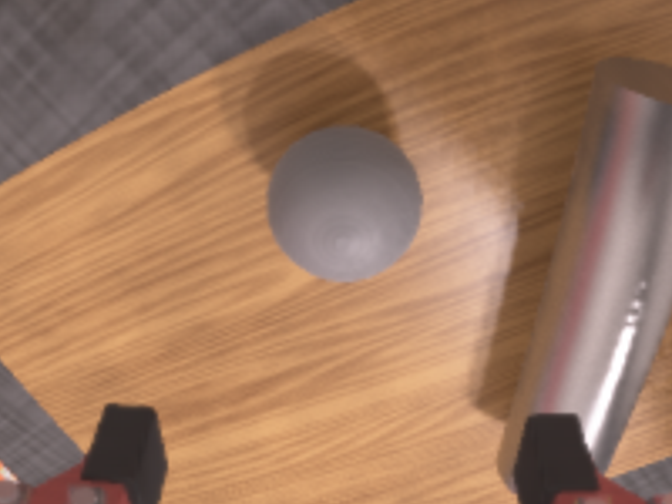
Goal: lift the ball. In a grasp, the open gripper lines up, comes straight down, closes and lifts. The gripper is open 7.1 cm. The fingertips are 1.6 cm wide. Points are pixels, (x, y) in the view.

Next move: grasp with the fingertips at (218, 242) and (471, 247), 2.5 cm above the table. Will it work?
Yes
